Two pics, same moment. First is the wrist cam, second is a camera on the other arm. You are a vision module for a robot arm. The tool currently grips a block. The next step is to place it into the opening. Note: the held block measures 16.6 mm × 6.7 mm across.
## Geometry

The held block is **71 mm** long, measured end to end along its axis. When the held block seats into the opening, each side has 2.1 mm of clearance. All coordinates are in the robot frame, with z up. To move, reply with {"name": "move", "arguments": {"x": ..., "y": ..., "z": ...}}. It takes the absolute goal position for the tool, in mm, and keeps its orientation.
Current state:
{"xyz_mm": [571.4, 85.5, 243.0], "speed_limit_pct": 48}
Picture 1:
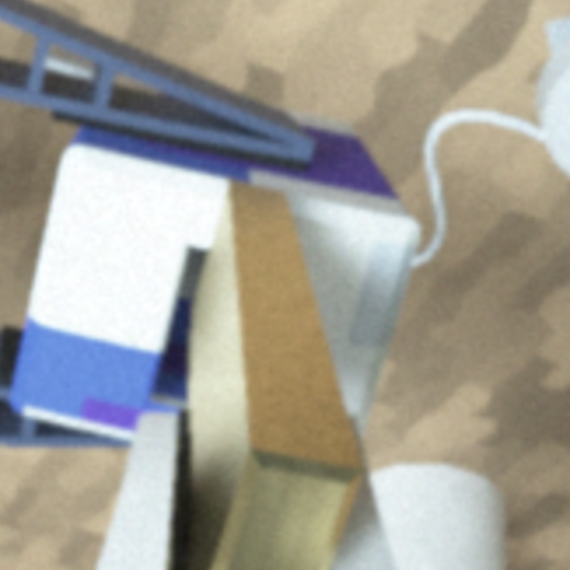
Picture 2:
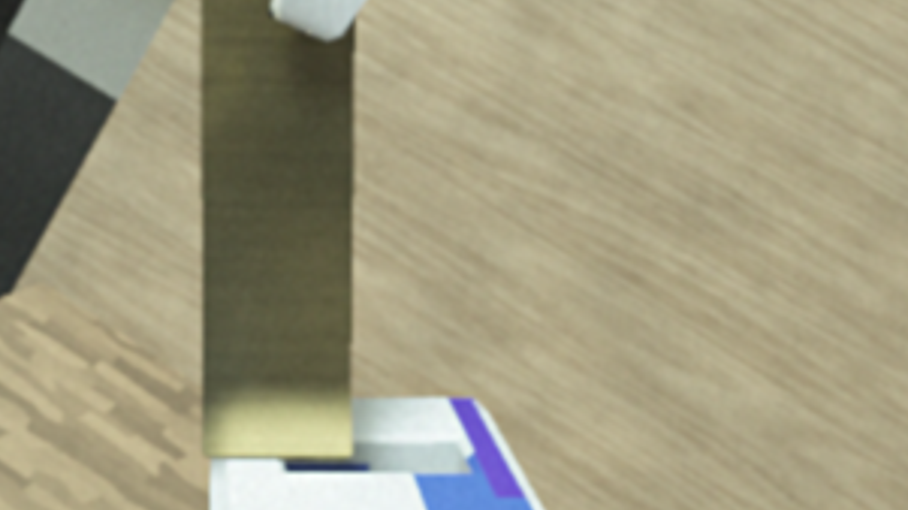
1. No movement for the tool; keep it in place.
{"name": "move", "arguments": {"x": 571.4, "y": 85.5, "z": 243.0}}
